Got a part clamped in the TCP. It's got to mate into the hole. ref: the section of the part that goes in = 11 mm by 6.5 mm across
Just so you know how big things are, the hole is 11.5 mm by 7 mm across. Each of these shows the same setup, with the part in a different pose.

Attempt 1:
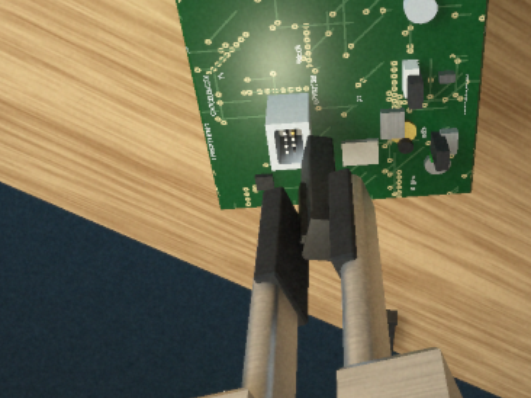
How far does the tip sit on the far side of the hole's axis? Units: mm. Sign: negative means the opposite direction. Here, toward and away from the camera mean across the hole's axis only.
1.5
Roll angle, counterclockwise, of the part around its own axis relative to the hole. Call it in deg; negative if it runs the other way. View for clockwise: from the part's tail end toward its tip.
-14.1
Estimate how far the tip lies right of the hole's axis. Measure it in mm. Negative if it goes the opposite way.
6.8
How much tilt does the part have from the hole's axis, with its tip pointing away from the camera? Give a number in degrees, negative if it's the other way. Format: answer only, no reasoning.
0.3
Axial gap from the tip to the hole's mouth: 0.3 mm

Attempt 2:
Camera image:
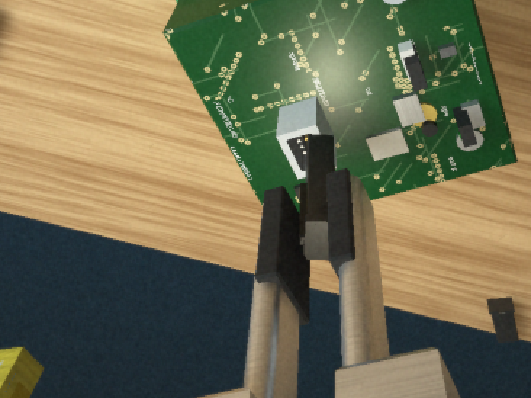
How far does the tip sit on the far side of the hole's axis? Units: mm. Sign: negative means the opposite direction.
-1.6
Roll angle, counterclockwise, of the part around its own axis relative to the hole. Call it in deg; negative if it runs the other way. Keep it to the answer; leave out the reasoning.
-23.4
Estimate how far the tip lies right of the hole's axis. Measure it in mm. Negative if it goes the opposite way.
3.2
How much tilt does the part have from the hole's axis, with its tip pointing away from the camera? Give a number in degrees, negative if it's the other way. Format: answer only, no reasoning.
-2.8
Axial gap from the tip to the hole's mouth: 0.6 mm

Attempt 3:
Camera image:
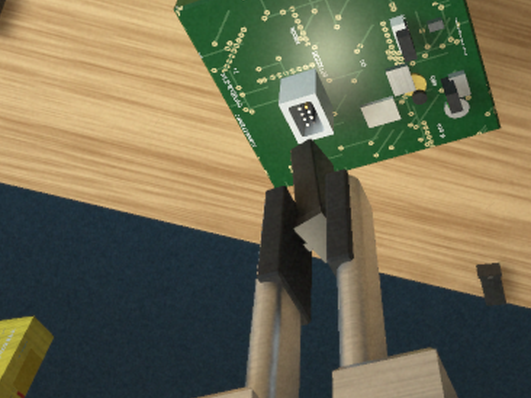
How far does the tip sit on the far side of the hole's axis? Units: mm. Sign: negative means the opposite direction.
-0.4
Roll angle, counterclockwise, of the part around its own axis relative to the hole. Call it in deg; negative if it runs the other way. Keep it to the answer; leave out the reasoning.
12.5
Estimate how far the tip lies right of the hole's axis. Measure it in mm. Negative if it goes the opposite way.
1.6
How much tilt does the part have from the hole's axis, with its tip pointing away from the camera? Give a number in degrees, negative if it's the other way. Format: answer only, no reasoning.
5.5
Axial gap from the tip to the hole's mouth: 15.3 mm

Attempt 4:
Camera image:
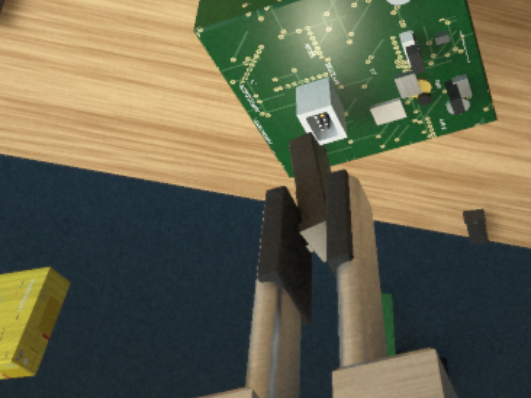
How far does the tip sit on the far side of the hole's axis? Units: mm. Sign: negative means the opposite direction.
-16.3
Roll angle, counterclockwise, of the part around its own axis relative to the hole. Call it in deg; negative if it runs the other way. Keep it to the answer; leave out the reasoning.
3.7
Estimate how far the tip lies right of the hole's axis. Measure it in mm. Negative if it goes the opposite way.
-4.3
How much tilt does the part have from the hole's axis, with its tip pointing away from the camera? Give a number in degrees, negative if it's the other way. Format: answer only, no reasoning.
4.8
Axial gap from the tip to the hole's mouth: 21.6 mm
